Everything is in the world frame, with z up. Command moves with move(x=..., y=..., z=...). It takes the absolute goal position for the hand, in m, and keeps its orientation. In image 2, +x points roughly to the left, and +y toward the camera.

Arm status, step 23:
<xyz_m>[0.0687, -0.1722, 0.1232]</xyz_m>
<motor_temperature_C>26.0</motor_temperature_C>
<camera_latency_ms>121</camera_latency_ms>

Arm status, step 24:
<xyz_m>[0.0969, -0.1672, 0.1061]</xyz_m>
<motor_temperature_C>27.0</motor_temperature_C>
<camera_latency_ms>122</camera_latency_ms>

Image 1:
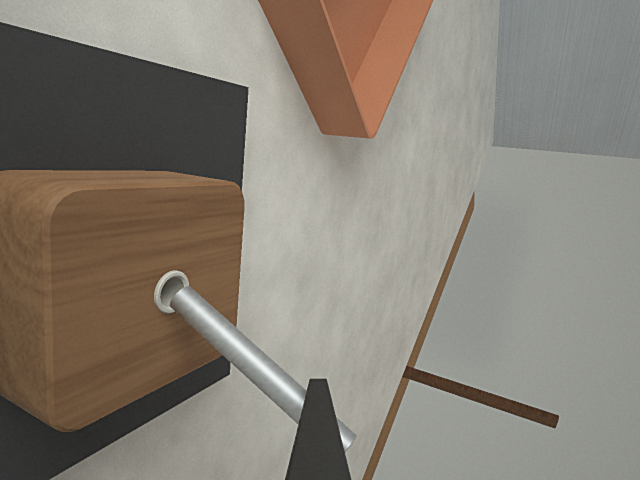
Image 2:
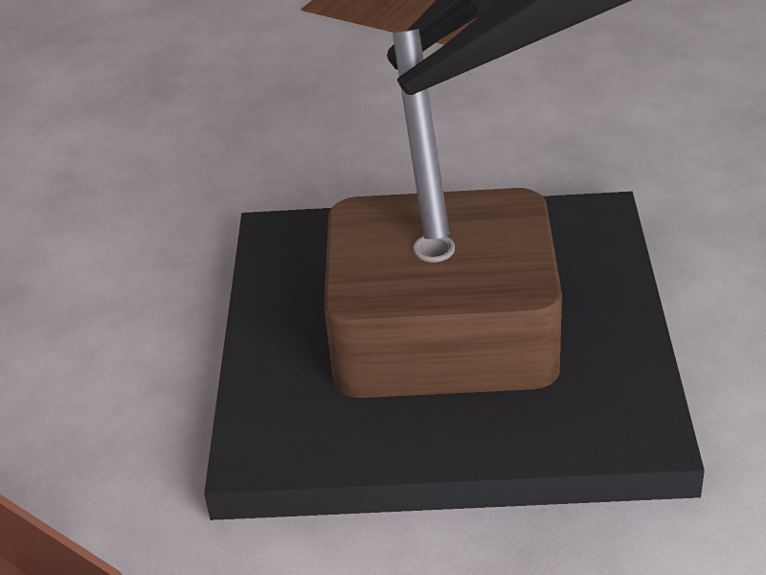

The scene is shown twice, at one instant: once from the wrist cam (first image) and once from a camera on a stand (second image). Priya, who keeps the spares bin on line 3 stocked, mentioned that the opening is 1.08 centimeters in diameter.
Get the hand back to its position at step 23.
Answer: move(x=0.0687, y=-0.1722, z=0.1232)
